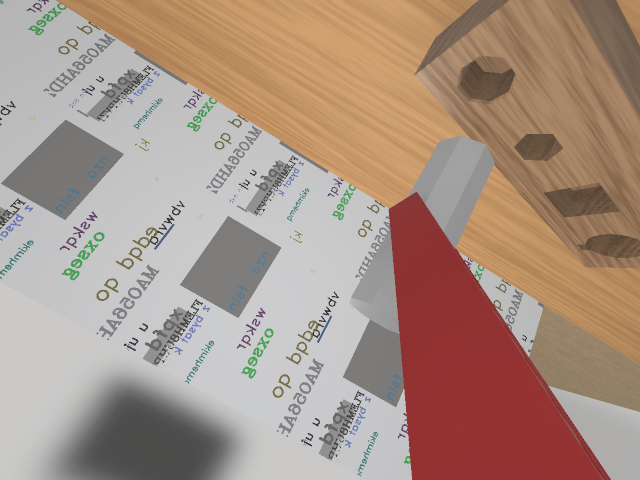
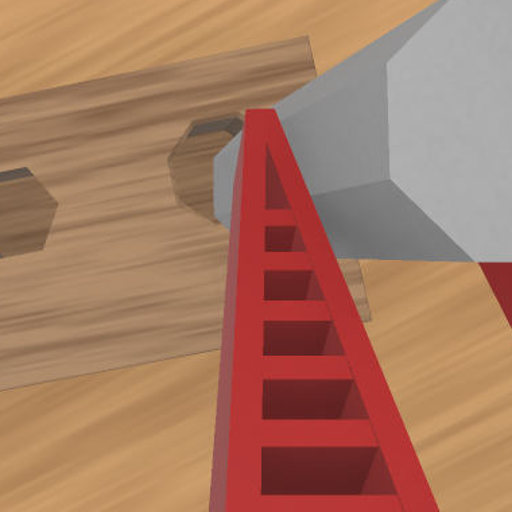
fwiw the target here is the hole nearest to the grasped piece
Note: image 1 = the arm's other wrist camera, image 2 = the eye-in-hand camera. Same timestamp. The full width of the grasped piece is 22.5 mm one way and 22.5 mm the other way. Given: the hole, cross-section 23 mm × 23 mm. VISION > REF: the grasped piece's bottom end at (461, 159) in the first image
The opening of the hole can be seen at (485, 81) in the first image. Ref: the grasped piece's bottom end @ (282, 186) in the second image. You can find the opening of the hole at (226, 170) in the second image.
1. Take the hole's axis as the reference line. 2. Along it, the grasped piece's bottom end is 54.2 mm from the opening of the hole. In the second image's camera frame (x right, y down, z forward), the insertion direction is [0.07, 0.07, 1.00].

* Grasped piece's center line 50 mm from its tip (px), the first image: (410, 258)
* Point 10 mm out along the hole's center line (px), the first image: (478, 95)
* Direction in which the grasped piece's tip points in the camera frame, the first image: [0.52, -0.79, 0.32]
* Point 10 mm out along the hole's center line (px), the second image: (232, 165)
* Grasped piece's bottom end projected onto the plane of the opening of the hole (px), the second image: (234, 204)
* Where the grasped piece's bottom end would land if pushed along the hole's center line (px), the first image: (501, 71)
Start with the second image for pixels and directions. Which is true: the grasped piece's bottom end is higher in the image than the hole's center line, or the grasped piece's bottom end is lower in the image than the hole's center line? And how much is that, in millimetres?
Lower, 7.8 mm
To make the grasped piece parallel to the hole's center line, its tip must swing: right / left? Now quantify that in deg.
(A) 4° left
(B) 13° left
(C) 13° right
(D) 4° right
D
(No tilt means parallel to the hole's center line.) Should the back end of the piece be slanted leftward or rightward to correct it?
It should be slanted leftward.
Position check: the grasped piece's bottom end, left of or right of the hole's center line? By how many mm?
Right, 1.7 mm
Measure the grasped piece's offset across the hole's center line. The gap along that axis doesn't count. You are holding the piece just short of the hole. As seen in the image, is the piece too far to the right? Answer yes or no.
Yes
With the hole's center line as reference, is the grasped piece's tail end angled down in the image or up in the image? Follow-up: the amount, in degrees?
0°
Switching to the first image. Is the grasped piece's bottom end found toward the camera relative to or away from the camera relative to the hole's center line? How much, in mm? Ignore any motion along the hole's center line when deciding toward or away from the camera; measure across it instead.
Toward, 6.4 mm
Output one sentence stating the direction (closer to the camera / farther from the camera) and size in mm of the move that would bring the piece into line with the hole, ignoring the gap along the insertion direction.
Move it 6.4 mm farther from the camera.
